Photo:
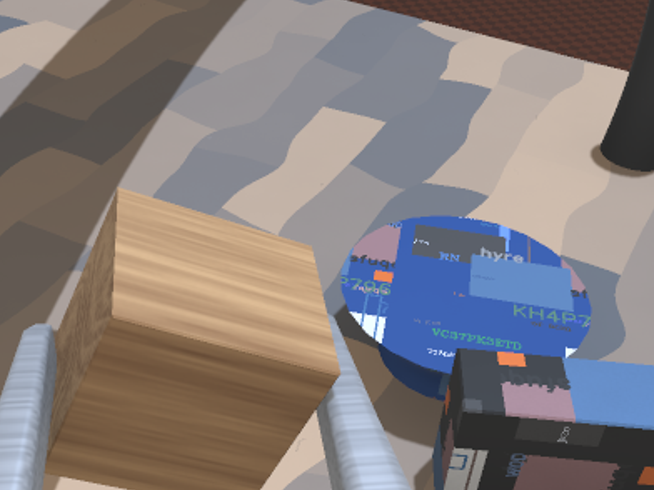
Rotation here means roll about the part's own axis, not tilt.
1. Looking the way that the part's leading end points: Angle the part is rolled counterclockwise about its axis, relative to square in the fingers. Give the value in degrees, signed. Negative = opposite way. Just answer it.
-23

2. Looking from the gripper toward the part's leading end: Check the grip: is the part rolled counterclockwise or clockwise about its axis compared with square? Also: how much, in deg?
23° clockwise

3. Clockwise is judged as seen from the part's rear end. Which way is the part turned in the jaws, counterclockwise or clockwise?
clockwise

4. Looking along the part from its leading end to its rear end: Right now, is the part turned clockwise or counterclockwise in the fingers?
counterclockwise
